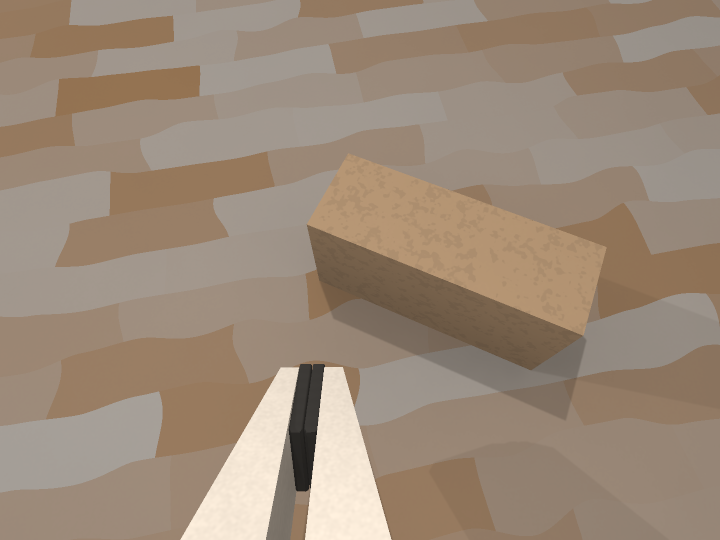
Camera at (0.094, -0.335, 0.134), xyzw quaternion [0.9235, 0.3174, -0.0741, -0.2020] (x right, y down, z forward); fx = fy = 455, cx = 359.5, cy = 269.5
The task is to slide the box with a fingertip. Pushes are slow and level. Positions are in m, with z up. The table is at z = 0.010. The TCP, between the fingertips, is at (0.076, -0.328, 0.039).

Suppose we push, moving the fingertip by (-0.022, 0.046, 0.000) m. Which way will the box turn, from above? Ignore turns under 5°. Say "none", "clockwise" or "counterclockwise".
clockwise

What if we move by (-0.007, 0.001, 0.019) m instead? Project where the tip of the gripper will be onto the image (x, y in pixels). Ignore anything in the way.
(277, 339)

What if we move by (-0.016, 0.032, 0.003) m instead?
(349, 234)

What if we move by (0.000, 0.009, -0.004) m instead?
(343, 361)
